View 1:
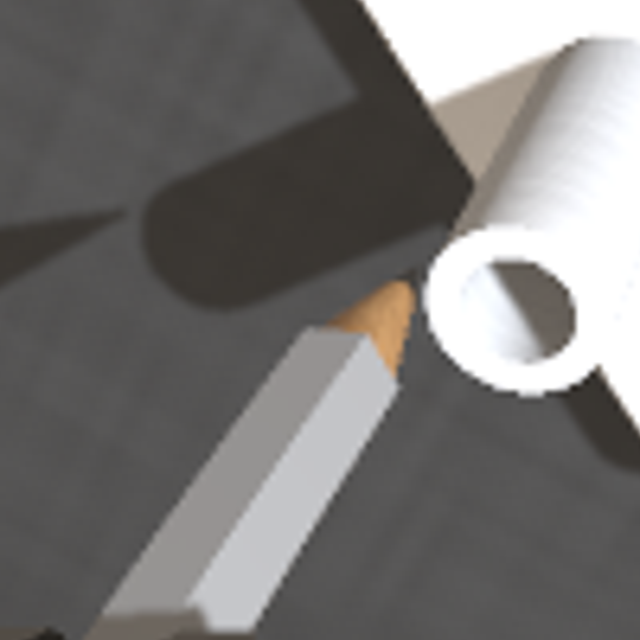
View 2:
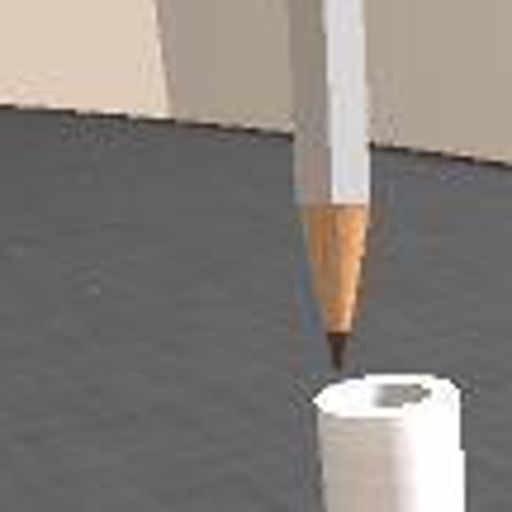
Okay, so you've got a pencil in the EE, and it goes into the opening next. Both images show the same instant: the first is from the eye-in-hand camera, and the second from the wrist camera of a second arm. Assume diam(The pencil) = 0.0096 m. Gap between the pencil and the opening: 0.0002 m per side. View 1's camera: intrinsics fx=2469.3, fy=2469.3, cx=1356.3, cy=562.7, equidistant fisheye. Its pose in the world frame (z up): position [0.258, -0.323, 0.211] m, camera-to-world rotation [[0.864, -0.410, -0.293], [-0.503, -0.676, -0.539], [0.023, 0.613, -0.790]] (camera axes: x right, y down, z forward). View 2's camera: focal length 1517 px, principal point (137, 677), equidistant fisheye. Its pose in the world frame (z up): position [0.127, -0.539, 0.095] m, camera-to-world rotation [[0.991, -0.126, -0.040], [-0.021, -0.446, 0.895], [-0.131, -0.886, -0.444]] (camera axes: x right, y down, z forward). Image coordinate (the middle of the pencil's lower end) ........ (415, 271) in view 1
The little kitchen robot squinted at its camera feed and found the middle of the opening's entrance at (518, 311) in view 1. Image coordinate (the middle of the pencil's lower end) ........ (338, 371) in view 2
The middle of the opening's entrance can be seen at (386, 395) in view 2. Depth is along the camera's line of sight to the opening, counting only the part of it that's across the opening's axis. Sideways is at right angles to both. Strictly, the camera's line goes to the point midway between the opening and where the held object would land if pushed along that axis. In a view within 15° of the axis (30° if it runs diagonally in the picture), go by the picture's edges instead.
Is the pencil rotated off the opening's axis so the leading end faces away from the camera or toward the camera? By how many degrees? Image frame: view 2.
Toward, 6°
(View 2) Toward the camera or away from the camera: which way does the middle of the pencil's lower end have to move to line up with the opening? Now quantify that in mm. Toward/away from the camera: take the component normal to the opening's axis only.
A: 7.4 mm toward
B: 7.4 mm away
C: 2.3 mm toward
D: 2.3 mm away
A
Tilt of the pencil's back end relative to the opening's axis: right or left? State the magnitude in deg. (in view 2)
Right, 4°
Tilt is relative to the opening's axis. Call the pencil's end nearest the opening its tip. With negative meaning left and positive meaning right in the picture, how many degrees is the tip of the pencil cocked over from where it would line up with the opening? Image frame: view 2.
-4°
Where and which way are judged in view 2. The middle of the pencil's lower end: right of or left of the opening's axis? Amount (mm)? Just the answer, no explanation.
Left, 5.3 mm
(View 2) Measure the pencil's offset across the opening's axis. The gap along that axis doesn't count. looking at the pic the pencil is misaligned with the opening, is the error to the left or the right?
to the left
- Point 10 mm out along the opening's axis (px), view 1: (486, 380)
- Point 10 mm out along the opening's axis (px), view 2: (379, 308)
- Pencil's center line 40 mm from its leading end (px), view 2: (326, 25)
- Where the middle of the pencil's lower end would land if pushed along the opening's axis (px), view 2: (339, 380)
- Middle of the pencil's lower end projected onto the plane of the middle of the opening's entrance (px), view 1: (418, 264)
